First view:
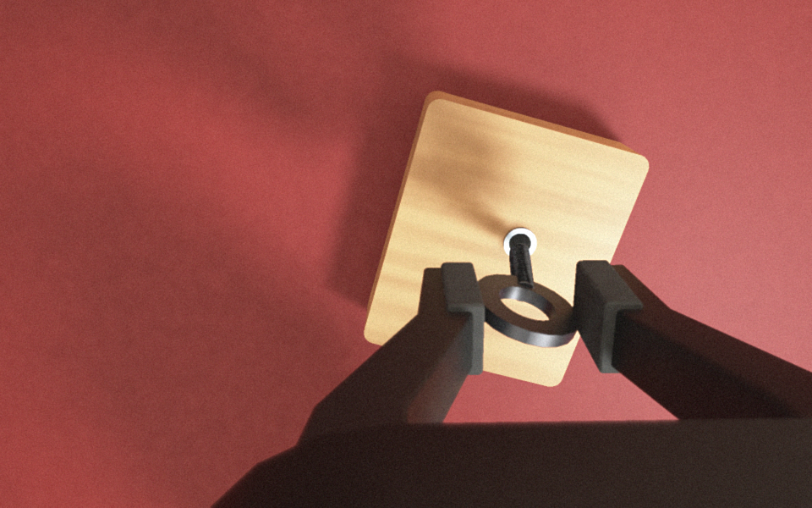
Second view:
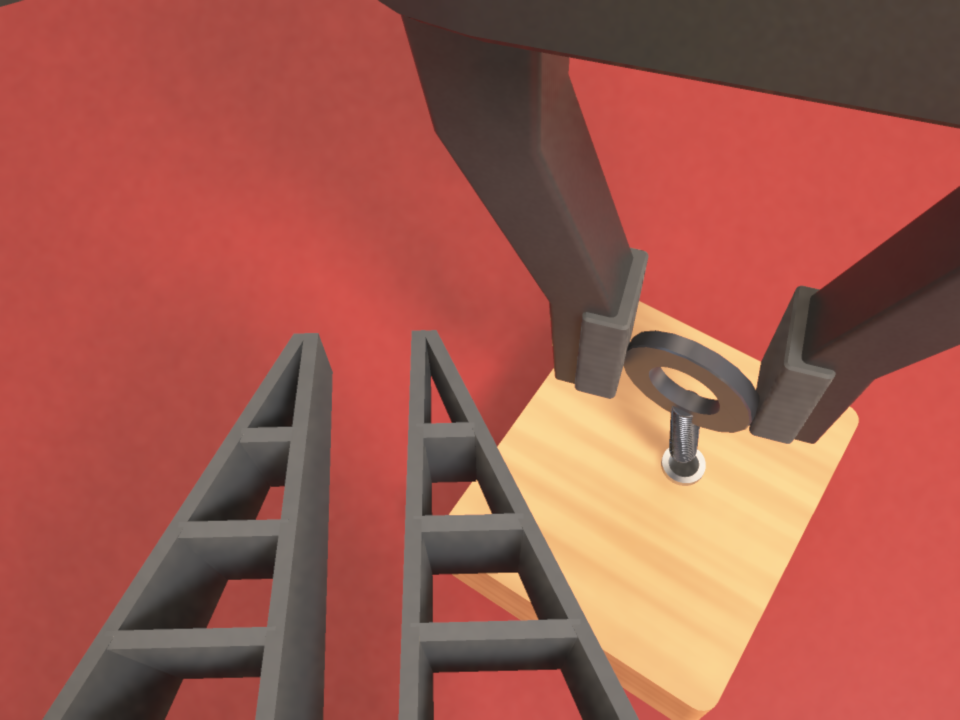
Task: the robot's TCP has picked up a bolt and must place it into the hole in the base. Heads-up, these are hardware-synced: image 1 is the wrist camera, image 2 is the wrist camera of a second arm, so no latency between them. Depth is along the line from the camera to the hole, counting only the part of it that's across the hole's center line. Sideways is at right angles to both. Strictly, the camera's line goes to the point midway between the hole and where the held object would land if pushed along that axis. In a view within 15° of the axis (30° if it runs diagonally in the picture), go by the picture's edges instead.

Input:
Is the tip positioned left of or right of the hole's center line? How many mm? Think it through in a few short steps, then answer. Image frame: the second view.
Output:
Tip at (682, 450), hole at (683, 463)
Gap along the axis ≈ 6.4 mm
Pushed straight in, it lands at (678, 462)
Its miss has a component of 5.7 px left
Scale that way ≈ 4.66 px/mm
Offset = 5.7 / 4.66 = 1.2 mm
Answer: 1.2 mm left

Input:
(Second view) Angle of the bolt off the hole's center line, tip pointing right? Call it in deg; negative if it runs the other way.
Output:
6

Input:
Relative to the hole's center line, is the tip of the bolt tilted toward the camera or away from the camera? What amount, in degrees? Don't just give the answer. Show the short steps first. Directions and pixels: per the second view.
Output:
Tip at (682, 450)
30 mm back along its center line: (688, 390)
If it were straight, that would be at (709, 383)
The difference has a component of 13.4 px toward the camera
At about 4.65 px/mm, that's 13.4 / 4.65 = 2.9 mm
Its tail end leans asin(2.9 / 30) = 6° that way, so its tip points away from the camera
Answer: 6° away

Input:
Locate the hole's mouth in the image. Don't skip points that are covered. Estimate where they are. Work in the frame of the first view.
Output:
(520, 243)

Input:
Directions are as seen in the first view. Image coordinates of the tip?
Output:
(519, 251)

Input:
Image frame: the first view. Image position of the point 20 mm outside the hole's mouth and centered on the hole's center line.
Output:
(532, 268)

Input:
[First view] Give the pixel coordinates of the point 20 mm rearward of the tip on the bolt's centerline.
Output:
(522, 284)

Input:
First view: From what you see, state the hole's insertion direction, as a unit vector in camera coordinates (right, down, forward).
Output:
[0.00, -0.34, 0.94]

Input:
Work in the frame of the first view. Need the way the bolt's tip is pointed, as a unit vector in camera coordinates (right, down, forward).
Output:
[0.12, -0.42, 0.90]

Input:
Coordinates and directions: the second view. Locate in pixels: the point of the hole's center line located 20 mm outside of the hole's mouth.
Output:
(700, 423)

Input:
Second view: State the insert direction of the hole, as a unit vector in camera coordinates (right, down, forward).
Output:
[0.04, 0.51, 0.86]

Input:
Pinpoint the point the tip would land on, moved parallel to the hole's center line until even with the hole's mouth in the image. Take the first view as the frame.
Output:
(515, 244)

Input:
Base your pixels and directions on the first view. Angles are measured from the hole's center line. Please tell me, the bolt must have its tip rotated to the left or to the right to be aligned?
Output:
To the left.
